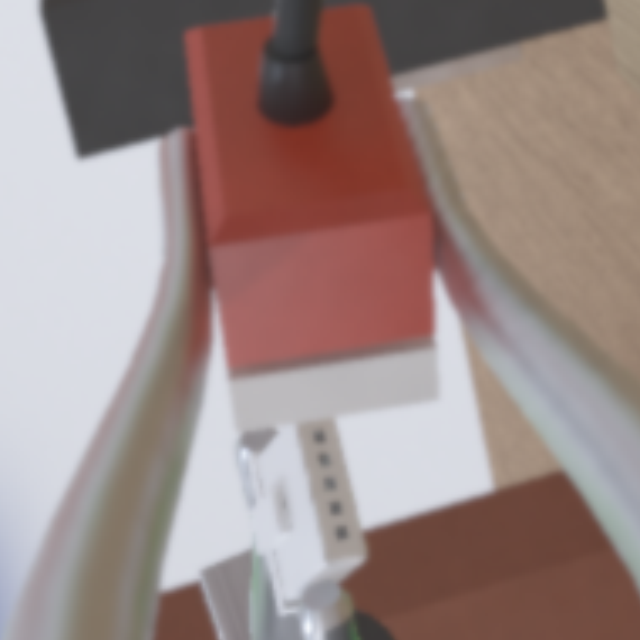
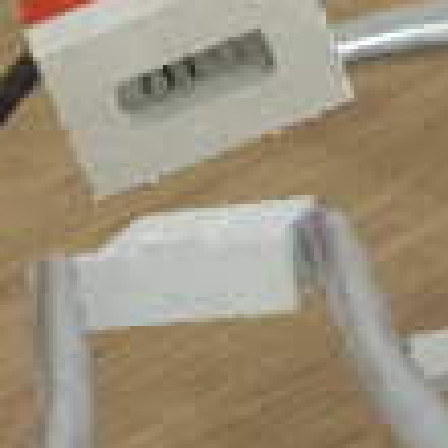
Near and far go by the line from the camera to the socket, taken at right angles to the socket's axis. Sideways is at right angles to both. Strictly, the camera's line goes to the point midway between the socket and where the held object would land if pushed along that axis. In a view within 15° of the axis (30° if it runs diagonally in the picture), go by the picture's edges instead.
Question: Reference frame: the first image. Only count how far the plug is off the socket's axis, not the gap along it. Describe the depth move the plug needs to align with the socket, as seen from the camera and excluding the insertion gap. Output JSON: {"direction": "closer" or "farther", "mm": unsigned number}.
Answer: {"direction": "closer", "mm": 2}

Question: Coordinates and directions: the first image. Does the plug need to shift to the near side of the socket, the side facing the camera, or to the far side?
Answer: near

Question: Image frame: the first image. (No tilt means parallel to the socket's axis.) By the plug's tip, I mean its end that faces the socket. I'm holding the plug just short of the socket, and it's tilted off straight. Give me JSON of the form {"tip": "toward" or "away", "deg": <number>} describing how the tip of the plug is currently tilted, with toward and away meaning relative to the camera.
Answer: {"tip": "toward", "deg": 18.6}

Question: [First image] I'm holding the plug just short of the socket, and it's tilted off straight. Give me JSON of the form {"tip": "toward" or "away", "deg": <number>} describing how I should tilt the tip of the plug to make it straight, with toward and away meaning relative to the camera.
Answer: {"tip": "away", "deg": 18.6}

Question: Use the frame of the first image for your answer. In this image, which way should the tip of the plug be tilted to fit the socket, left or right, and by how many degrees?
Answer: Left, 22.2 degrees

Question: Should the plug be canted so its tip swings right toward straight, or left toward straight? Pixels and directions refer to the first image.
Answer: Left

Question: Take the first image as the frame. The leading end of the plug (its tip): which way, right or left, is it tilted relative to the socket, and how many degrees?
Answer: Right, 22.2°
